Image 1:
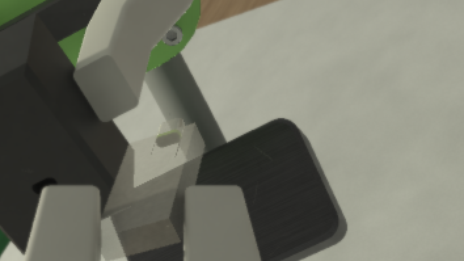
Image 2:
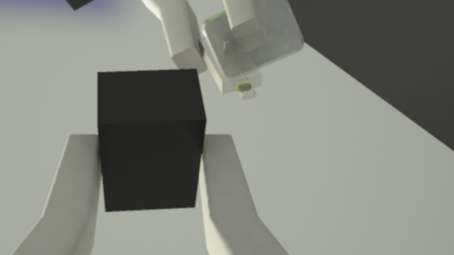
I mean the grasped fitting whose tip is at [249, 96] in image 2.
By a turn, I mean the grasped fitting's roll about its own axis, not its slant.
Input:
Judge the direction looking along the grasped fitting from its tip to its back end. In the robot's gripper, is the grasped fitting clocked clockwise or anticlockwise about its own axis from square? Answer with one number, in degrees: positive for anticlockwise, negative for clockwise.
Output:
-25
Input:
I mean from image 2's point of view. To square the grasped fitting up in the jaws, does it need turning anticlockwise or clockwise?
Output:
Anticlockwise
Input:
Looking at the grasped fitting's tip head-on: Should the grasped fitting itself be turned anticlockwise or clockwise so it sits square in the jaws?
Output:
Anticlockwise
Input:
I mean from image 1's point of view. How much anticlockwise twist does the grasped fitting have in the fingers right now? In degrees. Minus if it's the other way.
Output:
25
